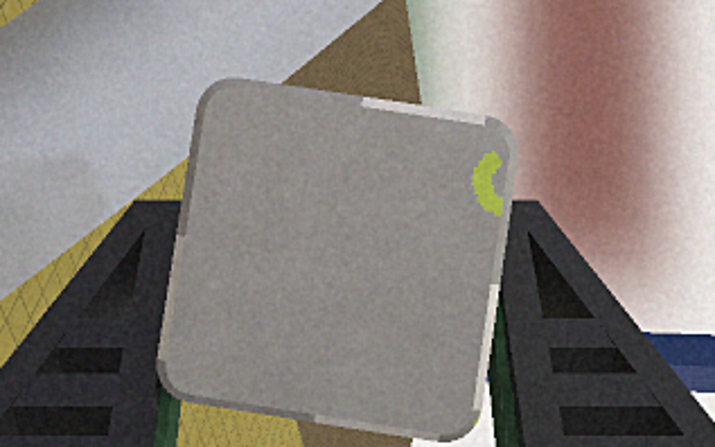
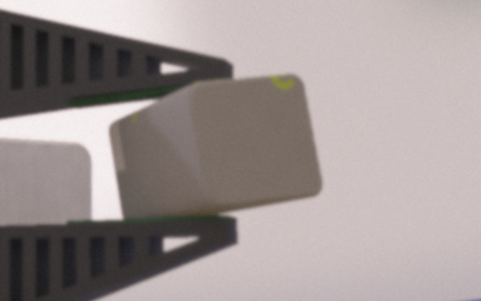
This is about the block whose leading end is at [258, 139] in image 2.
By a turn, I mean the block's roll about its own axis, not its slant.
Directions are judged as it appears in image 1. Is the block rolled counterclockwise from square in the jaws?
no
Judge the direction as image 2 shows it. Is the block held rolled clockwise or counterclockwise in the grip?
counterclockwise
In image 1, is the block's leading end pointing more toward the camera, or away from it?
away
